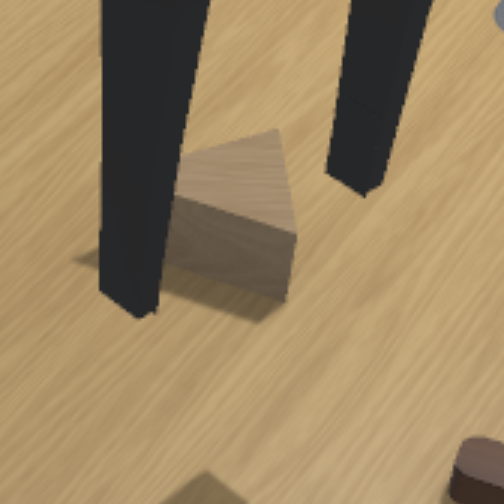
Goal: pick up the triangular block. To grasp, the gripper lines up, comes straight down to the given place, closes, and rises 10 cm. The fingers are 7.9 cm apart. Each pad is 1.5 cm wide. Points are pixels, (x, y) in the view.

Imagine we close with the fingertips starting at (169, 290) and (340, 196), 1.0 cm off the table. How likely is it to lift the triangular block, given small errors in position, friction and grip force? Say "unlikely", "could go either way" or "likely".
could go either way
